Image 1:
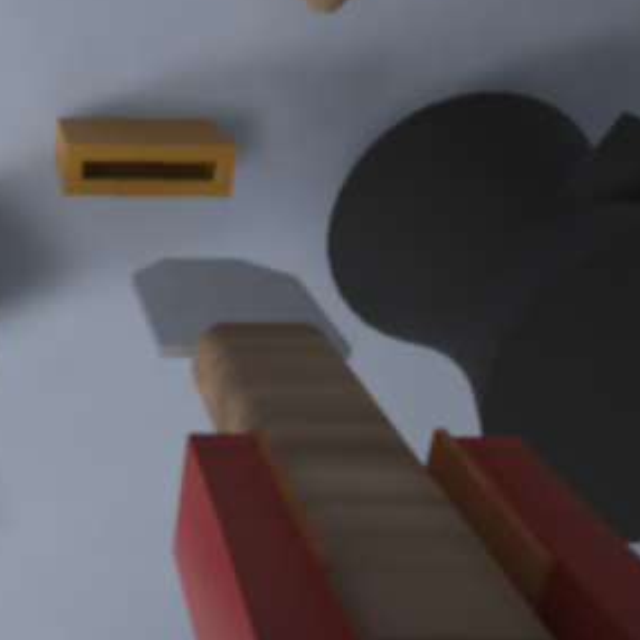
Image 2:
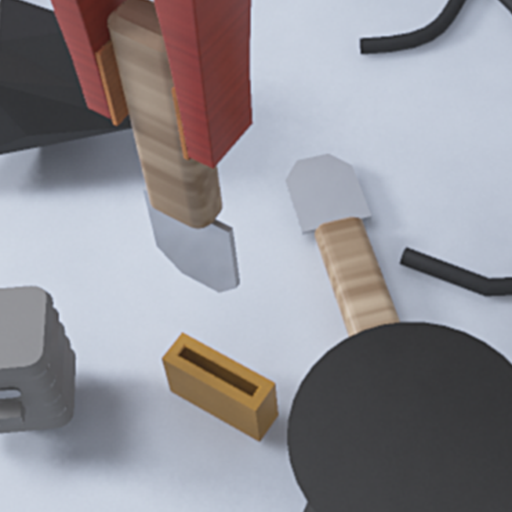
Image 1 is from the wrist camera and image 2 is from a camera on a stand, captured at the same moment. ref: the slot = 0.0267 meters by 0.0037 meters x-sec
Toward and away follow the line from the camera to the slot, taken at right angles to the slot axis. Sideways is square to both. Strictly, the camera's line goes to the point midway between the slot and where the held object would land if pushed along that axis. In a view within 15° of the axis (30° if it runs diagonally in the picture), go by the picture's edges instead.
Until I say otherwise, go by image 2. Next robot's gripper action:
It's lined up and straight, so guide it straight in.
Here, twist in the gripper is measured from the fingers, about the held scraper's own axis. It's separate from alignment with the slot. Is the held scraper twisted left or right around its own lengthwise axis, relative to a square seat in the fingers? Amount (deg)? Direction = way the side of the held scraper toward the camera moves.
0°
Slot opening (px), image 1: (149, 171)
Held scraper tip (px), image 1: (201, 260)
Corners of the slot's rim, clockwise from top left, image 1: (83, 161), (217, 162), (215, 180), (82, 179)
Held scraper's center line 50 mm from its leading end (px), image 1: (298, 427)
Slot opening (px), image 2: (218, 370)
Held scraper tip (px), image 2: (201, 281)
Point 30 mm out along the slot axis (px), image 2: (207, 317)
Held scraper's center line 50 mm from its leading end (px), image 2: (177, 157)
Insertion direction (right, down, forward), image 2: [-0.01, 0.57, 0.82]
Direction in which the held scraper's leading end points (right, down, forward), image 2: [-0.01, 0.57, 0.82]
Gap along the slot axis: 47.6 mm
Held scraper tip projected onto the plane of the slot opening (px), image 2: (218, 370)
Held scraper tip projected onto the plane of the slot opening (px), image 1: (149, 171)
